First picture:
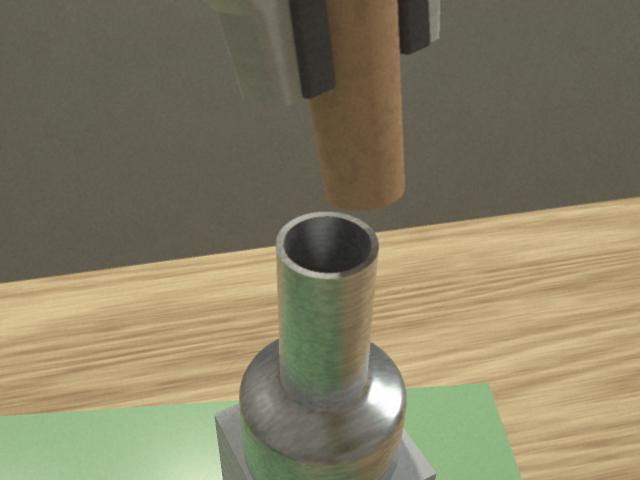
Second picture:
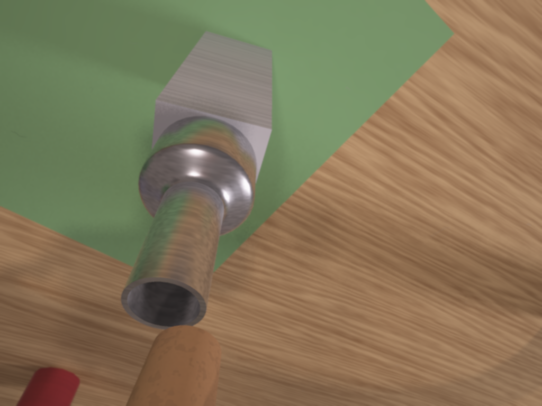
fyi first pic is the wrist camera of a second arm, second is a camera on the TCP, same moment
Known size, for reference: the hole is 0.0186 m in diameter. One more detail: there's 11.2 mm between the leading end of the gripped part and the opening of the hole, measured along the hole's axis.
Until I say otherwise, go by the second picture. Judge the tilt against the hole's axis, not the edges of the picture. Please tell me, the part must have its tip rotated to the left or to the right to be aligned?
To the left.
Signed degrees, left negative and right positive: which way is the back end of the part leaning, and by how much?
-3°
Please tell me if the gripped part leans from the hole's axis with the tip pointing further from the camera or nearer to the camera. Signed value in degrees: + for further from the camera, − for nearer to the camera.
12
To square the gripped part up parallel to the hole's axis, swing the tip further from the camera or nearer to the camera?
Nearer
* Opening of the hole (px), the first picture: [327, 243]
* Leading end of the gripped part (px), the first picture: [364, 191]
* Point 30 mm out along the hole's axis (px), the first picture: [331, 118]
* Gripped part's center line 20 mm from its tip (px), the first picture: [354, 98]
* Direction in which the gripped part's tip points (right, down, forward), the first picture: [0.13, 0.85, 0.51]
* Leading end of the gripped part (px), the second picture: [187, 351]
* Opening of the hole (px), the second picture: [164, 305]
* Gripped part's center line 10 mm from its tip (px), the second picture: [176, 389]
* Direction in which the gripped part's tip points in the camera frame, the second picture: [0.00, -0.42, 0.91]
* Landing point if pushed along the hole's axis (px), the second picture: [195, 311]
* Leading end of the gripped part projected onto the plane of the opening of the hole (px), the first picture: [361, 233]
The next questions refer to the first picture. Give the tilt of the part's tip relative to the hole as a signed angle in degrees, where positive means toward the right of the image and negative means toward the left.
+9°
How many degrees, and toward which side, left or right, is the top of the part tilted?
9 degrees, left
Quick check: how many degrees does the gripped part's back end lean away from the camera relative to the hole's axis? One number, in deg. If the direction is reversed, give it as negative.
8
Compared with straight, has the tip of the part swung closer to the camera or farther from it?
closer
